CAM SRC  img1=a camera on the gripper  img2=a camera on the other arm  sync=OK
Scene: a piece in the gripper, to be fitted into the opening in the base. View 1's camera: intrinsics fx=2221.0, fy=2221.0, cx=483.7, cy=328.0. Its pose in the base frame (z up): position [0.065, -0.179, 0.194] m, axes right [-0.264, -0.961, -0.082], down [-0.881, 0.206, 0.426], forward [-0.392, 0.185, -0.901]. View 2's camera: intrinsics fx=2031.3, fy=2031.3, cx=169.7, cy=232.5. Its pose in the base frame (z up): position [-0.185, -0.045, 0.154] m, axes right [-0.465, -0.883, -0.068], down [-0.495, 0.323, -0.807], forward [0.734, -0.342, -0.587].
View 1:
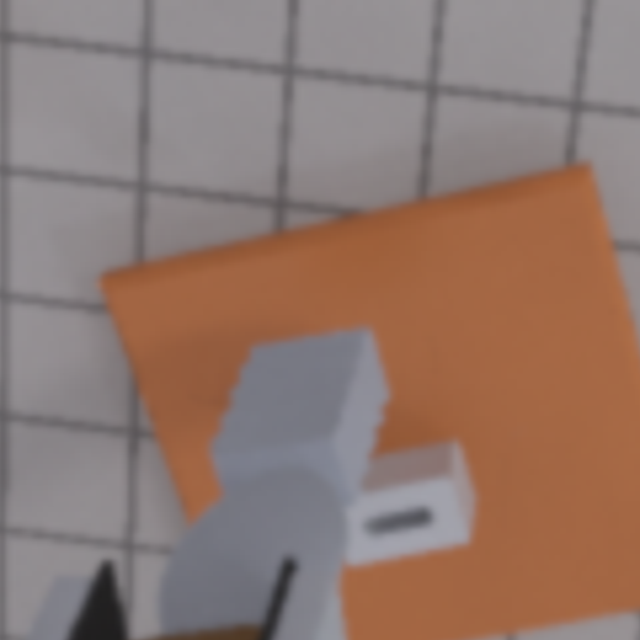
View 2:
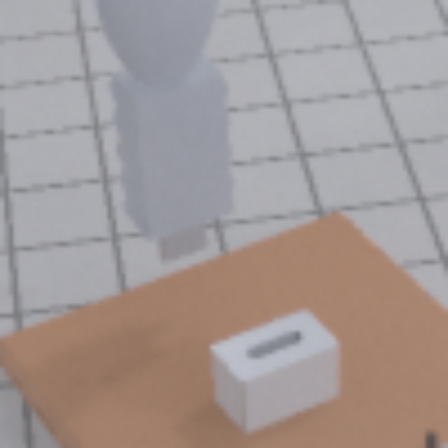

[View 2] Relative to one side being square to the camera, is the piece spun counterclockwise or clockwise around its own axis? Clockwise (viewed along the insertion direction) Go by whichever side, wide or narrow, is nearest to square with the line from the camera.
counterclockwise
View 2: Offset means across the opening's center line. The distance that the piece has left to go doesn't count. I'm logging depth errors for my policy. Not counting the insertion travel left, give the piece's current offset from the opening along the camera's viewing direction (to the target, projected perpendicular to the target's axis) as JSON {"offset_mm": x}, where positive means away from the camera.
{"offset_mm": 17.7}
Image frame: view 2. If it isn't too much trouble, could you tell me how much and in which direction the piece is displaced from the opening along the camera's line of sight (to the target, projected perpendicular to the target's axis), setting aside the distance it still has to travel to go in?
17.7 mm away from the camera
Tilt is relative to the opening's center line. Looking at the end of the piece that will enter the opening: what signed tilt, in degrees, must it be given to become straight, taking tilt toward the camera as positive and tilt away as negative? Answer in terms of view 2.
2°
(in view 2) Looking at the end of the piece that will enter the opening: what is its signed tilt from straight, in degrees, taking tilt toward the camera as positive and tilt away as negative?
-2°
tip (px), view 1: (330,338)
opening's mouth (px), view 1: (398,521)
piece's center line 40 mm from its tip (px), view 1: (247,581)
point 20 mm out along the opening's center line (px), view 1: (372,637)
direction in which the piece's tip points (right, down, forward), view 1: [0.10, -0.46, 0.88]
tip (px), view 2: (183,253)
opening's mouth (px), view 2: (274,345)
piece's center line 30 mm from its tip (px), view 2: (164,37)
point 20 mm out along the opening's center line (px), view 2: (267,196)
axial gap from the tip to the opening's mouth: 0.2 mm
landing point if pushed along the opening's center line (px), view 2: (183,255)
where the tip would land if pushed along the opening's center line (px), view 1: (331,337)
